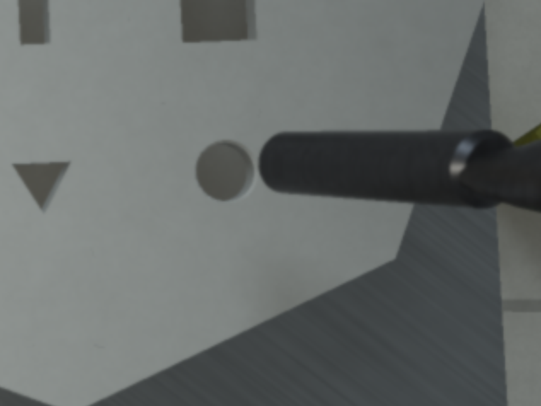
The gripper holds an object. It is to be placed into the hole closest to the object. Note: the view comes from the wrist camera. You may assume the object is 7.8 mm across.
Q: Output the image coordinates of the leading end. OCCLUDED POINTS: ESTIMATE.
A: (282, 162)
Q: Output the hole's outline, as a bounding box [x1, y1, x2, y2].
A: [197, 142, 255, 201]
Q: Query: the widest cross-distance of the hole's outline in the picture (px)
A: 59
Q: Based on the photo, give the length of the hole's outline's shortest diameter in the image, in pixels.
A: 58
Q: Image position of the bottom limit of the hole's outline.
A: (230, 200)
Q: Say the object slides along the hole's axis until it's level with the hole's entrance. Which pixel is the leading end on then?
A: (218, 171)
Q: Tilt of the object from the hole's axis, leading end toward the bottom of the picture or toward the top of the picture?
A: Up
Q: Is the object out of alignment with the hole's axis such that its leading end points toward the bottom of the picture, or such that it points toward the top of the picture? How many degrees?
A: 6.8° up
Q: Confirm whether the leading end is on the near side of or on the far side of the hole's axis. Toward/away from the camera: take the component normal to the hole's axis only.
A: Near side
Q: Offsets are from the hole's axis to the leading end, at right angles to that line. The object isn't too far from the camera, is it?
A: No, it isn't.
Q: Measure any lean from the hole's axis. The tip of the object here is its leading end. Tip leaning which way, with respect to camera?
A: Toward the camera.
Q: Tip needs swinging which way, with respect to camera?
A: Away from the camera.
